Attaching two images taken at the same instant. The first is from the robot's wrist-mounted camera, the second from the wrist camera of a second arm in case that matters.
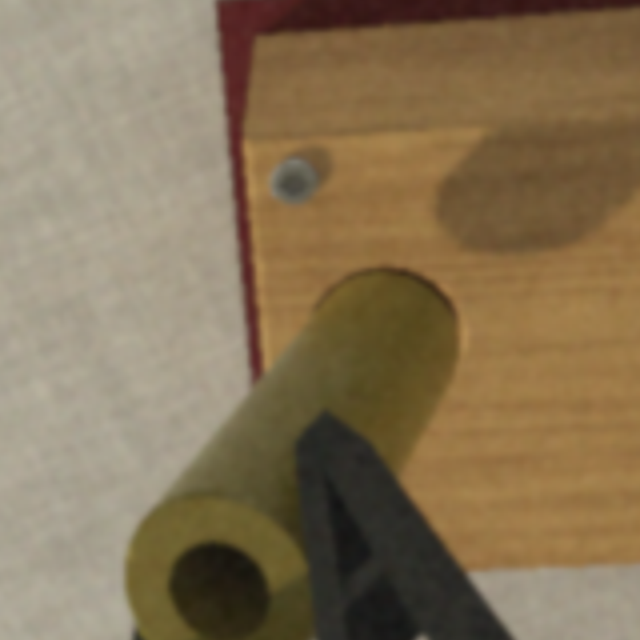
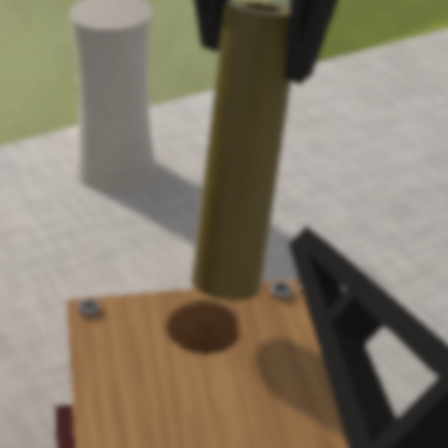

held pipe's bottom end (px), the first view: [386, 344]
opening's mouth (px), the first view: [386, 338]
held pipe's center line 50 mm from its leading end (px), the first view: [269, 517]
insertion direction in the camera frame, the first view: [0.08, -0.30, 0.95]
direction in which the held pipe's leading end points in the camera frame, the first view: [0.31, -0.17, 0.93]
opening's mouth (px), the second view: [204, 326]
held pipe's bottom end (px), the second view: [226, 284]
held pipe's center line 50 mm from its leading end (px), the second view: [254, 76]
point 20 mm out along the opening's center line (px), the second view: [205, 259]
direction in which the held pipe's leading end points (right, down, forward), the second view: [-0.10, 0.95, 0.29]
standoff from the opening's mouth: 12.2 mm
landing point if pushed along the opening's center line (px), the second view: [224, 324]
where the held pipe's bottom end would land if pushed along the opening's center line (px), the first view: [383, 299]
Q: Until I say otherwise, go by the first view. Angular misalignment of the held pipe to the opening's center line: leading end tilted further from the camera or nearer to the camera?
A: further
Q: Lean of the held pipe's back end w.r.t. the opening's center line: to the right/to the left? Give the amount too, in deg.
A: left, 13 degrees
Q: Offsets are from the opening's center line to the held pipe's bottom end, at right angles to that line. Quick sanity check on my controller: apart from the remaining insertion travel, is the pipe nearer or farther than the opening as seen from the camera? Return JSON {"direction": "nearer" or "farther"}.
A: {"direction": "nearer"}
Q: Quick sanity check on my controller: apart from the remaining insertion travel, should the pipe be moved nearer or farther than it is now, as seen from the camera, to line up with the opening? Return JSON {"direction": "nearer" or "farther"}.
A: {"direction": "farther"}
